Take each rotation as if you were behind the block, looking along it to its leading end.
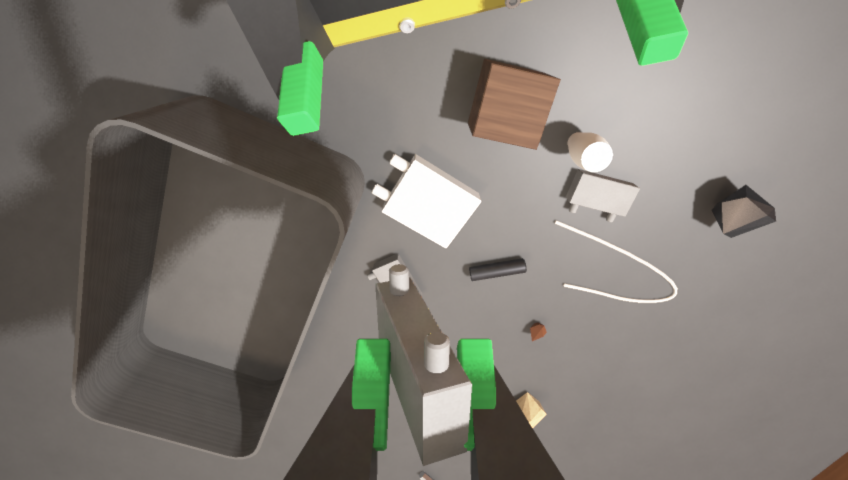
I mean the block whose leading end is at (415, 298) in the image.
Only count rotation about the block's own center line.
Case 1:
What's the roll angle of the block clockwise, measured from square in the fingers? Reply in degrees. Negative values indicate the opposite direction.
19
